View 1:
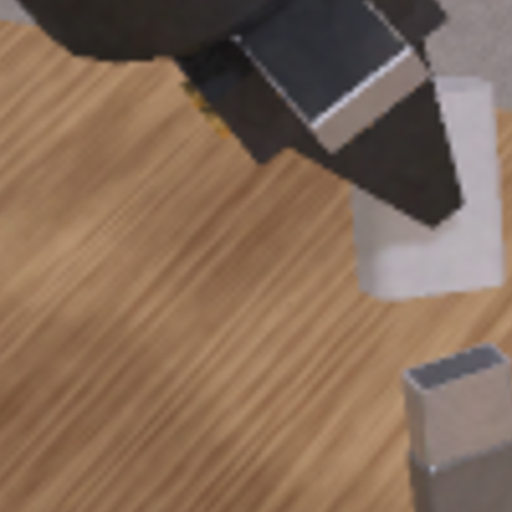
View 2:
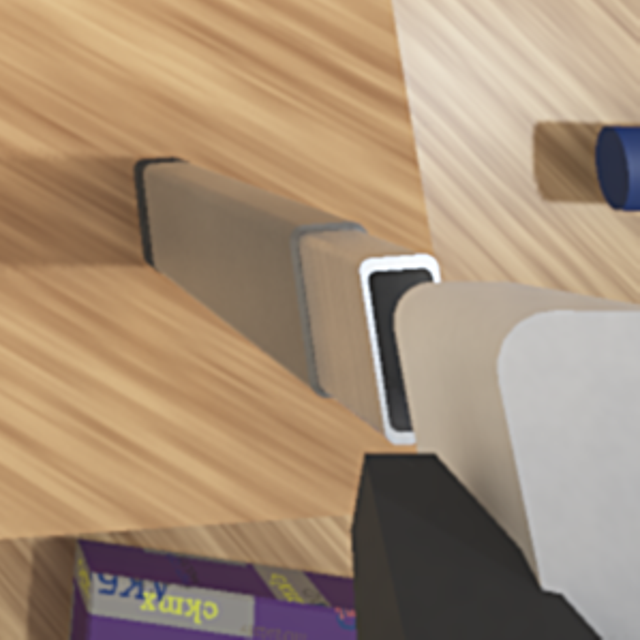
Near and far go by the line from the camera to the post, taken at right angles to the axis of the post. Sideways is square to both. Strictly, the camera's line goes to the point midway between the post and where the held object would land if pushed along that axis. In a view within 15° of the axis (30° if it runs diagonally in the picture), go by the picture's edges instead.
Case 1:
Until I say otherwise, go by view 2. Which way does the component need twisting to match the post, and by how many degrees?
Counterclockwise, 1.6°
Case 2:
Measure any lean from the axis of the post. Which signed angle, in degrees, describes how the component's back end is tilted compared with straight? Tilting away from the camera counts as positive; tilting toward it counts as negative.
-18.8°
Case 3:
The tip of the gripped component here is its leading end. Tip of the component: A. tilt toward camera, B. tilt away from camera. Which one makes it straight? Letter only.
A
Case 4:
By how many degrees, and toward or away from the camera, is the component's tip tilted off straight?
18.8 degrees, away from the camera.
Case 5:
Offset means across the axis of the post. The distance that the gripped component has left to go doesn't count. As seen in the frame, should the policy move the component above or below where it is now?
Above
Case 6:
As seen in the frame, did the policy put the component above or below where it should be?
Below
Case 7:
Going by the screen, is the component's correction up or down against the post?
The correction is up on the screen.
